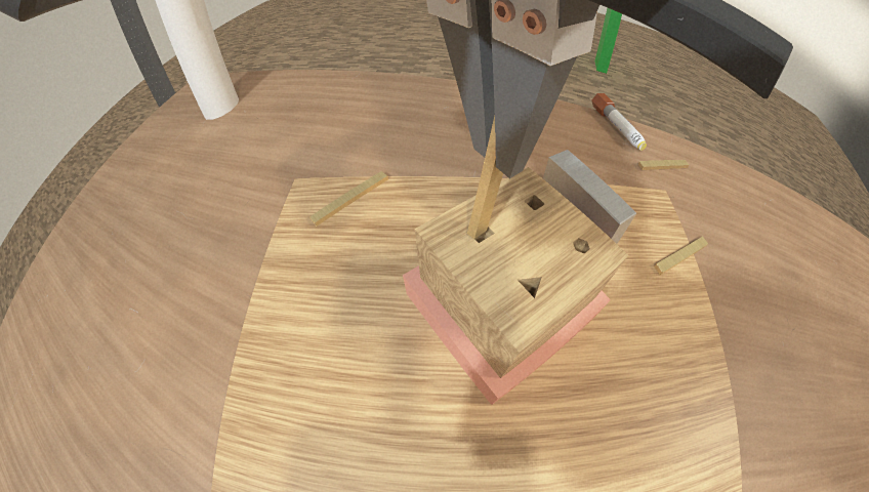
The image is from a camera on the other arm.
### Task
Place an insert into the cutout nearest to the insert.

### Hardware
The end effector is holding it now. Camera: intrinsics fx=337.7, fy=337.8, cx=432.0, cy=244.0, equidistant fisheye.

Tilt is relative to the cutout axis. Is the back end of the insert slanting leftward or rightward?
It slants rightward.
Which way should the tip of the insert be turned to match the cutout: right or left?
Right
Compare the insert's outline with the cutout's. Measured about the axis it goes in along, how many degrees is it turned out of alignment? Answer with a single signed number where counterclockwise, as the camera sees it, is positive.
+8.2 degrees
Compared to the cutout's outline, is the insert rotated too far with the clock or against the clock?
against
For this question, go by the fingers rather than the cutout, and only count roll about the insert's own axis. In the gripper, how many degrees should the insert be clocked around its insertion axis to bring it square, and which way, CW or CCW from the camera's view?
8.6° CW
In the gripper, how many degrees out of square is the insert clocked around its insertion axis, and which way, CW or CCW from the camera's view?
8.6° CCW
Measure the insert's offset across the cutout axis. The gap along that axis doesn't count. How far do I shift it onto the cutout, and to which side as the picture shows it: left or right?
2.5 mm to the right
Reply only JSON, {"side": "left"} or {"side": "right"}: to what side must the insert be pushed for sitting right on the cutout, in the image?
{"side": "right"}
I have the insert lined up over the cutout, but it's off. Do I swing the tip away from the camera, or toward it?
Away from the camera.
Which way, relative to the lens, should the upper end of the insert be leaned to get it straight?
Toward the lens
